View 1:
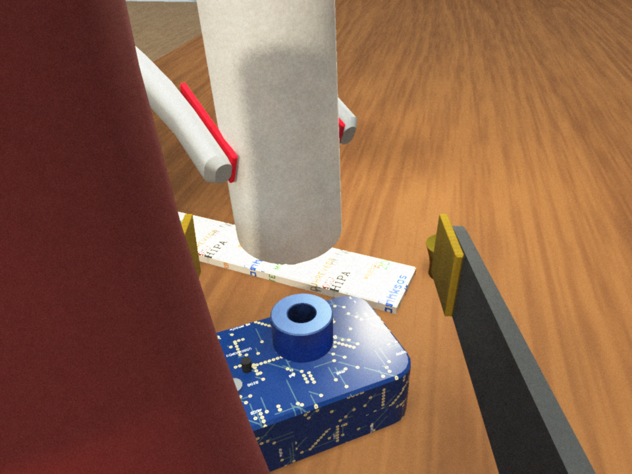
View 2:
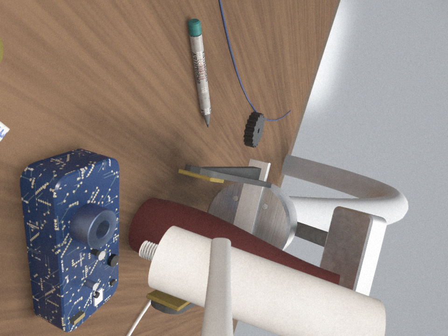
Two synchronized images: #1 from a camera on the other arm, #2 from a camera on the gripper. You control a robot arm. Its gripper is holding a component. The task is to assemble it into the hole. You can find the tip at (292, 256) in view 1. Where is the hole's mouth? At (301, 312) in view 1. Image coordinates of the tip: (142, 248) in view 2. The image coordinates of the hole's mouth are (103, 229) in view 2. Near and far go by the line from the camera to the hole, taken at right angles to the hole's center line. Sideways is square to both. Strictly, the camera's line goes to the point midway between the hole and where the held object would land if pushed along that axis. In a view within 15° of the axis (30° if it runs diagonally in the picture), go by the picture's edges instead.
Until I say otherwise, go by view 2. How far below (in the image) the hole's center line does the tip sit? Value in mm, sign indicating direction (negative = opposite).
1.2
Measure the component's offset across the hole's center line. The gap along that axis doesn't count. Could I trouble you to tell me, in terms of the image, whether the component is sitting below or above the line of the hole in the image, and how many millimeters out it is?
Below, 1.2 mm
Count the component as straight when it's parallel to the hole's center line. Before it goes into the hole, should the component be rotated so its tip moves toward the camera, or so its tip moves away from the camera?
It should be rotated so its tip moves away from the camera.
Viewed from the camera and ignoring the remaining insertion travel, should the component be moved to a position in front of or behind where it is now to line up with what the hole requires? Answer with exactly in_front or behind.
in_front
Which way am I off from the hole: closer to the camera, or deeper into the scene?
Deeper into the scene.
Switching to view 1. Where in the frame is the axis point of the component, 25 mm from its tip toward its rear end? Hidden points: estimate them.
(285, 185)
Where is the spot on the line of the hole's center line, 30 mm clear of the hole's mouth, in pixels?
(297, 231)
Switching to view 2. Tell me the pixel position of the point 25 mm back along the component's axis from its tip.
(192, 266)
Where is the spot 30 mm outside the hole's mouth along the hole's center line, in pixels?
(155, 250)
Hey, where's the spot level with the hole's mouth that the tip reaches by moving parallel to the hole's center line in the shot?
(104, 232)
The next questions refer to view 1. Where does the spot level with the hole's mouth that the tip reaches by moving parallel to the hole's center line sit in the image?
(295, 315)
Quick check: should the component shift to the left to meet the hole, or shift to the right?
It should shift to the right.
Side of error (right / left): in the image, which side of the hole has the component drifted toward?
Left
